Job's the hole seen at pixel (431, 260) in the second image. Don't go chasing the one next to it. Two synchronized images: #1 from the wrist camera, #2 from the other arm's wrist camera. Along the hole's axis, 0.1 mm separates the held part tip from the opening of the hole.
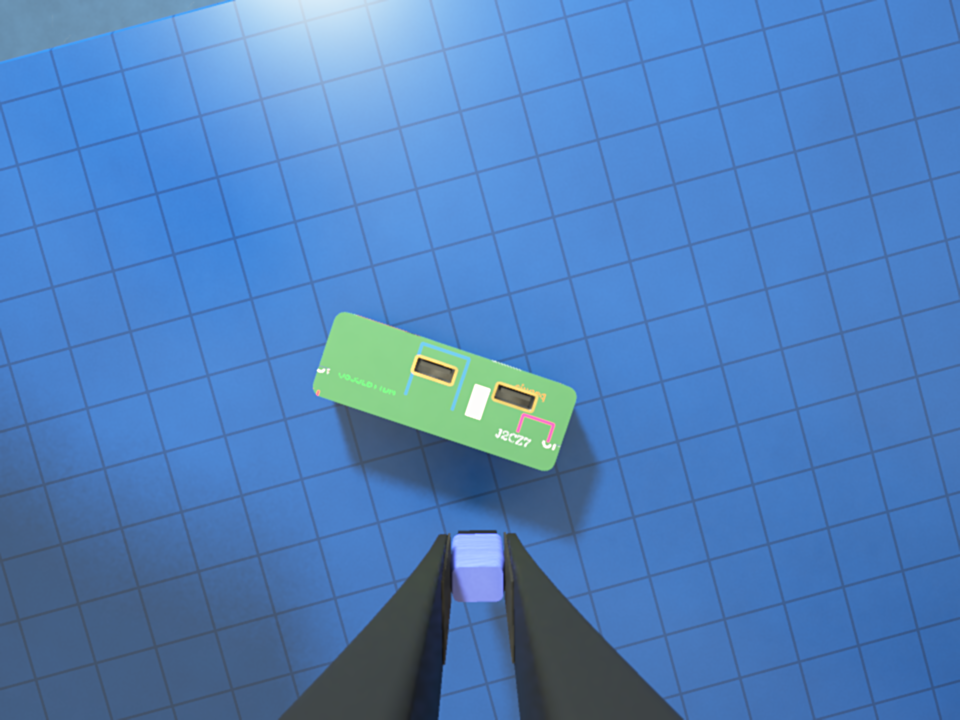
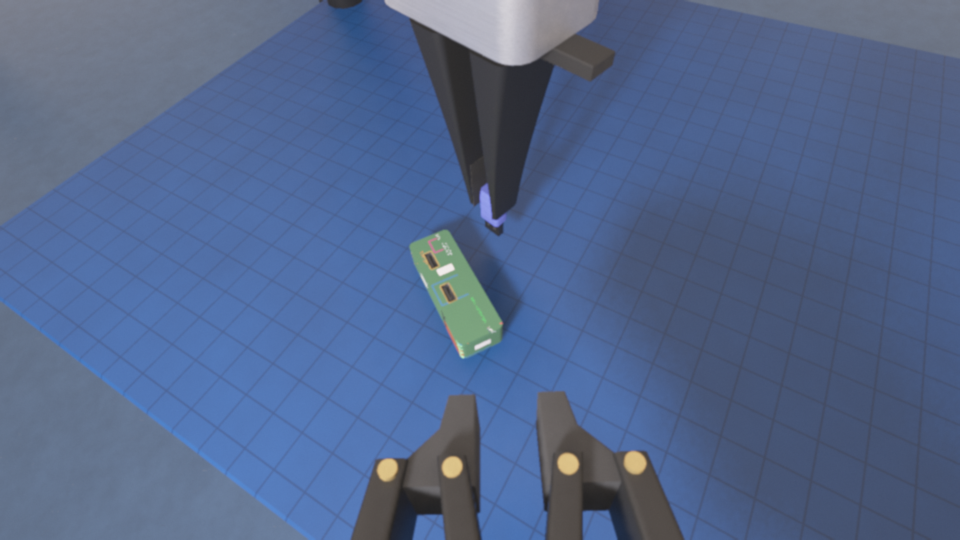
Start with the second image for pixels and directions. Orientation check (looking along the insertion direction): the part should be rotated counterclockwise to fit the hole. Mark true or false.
False

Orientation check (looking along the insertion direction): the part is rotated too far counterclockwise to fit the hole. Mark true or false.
True

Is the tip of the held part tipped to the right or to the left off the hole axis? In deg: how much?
0°

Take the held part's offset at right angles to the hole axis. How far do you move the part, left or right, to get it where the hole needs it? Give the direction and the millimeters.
41.3 mm left

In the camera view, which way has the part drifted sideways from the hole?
To the right

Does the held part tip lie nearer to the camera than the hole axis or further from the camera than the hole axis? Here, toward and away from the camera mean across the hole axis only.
further

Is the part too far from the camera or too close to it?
Too far from the camera, by 17.4 mm.
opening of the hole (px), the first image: (514, 397)
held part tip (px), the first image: (477, 537)
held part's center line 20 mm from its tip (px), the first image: (477, 560)
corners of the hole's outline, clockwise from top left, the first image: (498, 383), (536, 396), (531, 410), (493, 398)
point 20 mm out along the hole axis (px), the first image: (519, 403)
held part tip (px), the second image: (494, 229)
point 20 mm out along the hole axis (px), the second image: (426, 240)
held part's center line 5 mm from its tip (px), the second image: (494, 224)
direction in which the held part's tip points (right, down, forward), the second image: [0.05, 0.56, 0.83]
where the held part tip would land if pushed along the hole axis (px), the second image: (494, 230)
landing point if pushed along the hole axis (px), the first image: (477, 536)

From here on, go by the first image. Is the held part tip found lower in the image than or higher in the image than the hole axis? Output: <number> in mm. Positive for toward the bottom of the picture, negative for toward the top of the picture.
43.3
